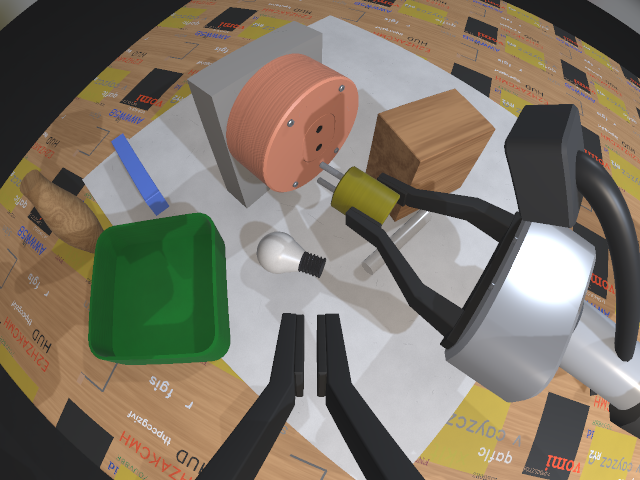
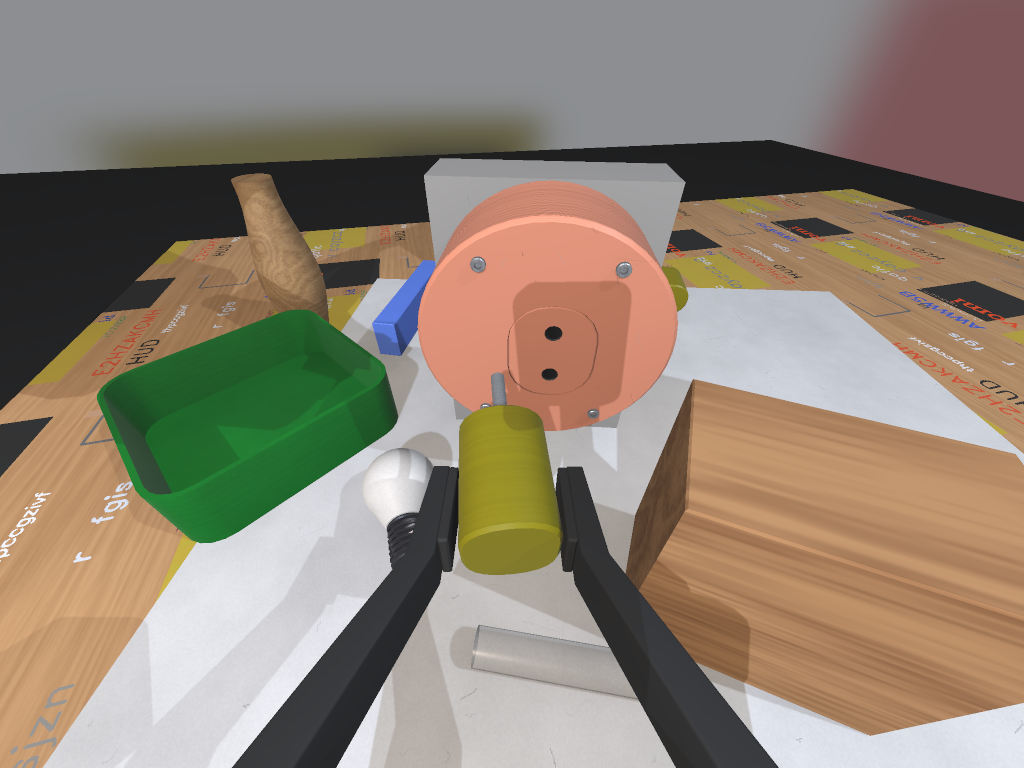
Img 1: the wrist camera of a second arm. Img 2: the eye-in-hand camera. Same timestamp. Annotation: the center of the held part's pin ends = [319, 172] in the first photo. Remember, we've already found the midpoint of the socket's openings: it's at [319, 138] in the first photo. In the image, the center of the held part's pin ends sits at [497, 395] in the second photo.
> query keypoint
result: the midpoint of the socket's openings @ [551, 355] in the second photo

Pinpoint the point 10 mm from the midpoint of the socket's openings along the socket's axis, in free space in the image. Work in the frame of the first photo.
[329, 146]
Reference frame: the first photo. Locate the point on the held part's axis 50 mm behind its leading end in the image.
[383, 212]
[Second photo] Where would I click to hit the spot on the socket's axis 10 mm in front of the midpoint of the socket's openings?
[551, 372]
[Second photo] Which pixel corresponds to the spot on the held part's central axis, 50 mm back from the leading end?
[510, 540]
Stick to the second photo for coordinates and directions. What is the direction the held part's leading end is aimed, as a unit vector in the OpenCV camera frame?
[-0.09, -0.73, 0.68]
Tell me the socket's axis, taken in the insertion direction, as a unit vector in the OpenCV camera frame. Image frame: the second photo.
[0.07, -0.66, 0.75]
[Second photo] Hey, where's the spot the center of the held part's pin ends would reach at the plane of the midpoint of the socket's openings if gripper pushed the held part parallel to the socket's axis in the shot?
[502, 363]
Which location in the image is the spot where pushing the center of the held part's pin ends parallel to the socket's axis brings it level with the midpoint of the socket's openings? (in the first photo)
[300, 157]
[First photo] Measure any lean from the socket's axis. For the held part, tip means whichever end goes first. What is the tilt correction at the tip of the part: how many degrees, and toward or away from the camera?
9° away from the camera
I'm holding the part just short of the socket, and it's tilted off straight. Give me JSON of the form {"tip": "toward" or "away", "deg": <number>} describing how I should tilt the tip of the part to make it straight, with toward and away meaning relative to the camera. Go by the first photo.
{"tip": "away", "deg": 9}
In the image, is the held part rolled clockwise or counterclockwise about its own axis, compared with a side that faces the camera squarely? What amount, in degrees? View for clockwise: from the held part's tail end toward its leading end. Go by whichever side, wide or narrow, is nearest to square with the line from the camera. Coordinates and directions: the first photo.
clockwise, 31°
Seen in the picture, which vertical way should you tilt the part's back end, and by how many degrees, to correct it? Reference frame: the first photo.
Down, 5°
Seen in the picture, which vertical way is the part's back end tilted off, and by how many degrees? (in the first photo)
Up, 5°
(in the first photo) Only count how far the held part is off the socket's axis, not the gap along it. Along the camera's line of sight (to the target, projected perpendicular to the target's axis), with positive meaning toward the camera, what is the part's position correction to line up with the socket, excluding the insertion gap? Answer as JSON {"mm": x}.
{"mm": -5.1}
